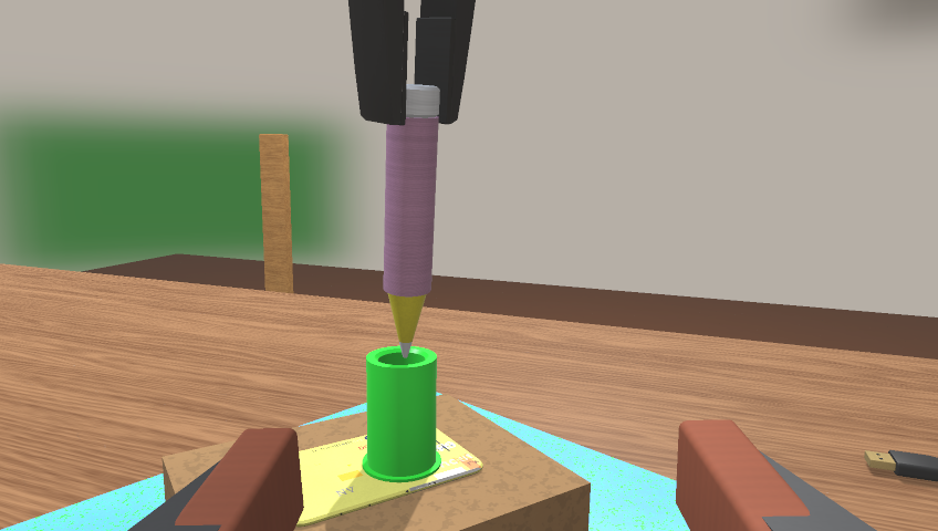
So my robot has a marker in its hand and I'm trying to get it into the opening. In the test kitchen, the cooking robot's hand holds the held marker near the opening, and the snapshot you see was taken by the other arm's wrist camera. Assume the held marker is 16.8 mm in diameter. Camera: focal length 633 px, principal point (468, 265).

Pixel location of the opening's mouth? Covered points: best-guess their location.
(401, 356)
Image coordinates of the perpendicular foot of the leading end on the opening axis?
(401, 355)
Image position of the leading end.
(405, 356)
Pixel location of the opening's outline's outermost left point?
(377, 356)
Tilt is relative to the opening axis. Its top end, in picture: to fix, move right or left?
left
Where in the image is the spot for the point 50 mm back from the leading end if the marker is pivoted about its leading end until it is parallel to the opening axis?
(405, 219)
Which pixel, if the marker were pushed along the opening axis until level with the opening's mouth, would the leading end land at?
(405, 357)
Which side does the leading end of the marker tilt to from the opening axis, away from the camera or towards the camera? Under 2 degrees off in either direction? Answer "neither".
Away
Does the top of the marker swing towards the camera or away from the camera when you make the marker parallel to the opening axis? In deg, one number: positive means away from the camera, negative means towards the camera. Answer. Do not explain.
8
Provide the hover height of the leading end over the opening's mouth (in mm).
0 mm
